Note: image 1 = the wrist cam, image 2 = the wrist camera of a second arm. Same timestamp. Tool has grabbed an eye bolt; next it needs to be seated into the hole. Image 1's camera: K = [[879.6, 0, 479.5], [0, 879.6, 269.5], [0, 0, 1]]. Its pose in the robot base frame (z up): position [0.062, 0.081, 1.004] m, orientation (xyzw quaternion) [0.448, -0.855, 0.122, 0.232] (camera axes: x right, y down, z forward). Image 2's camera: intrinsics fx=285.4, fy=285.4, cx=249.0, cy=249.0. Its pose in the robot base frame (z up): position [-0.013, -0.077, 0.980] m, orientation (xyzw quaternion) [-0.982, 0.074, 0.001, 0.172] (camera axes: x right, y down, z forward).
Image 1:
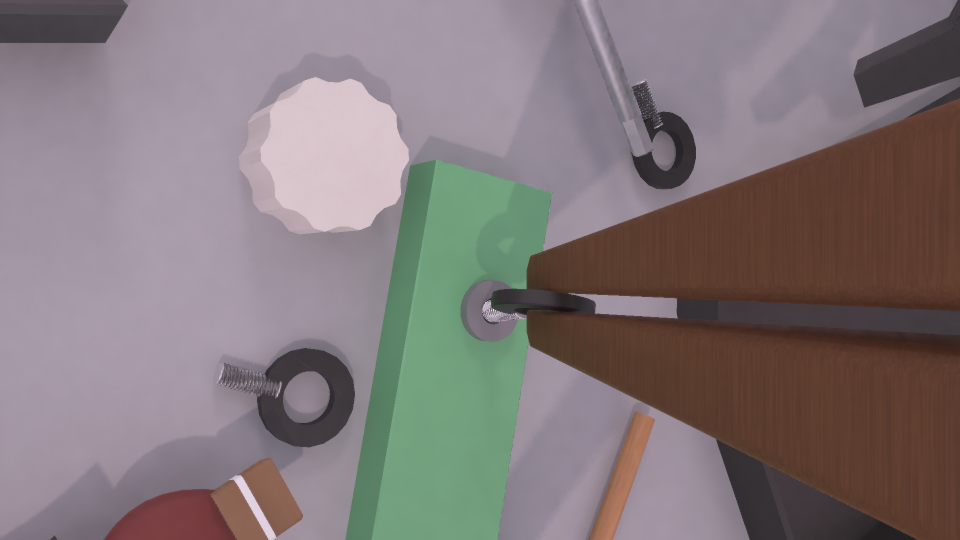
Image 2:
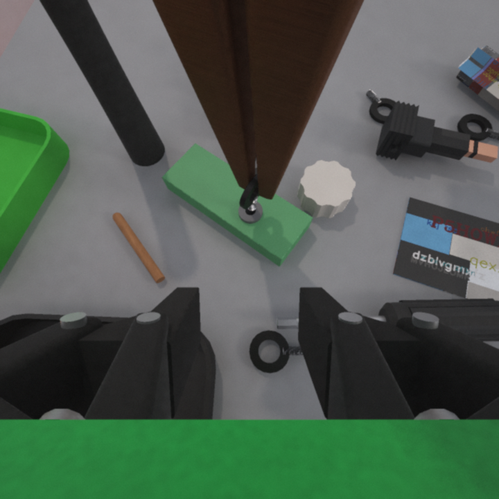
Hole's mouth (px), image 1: (493, 311)
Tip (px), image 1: (490, 311)
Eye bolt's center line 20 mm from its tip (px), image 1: (541, 305)
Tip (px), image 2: (251, 207)
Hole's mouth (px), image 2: (250, 210)
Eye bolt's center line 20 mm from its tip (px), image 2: (254, 190)
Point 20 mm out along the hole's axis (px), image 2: (249, 192)
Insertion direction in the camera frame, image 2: [0.03, 0.34, 0.94]
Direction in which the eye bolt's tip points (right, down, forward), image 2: [-0.05, 0.29, 0.96]
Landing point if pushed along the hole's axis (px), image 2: (251, 208)
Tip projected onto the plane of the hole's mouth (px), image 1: (487, 310)
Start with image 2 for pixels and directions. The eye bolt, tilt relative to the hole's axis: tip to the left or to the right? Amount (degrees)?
4° left
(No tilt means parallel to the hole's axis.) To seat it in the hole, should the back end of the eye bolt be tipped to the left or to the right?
left
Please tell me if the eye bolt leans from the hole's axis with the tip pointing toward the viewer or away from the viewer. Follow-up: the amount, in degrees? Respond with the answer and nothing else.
3° away
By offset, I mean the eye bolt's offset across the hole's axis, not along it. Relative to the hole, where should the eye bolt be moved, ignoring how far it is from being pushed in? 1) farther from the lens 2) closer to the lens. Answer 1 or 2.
2
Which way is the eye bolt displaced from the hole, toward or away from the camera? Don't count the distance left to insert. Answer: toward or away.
away
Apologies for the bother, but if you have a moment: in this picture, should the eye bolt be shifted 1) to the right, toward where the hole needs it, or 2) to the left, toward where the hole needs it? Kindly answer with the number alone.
2
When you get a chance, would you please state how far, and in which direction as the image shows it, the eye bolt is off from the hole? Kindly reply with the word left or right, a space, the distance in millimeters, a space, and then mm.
right 0.8 mm
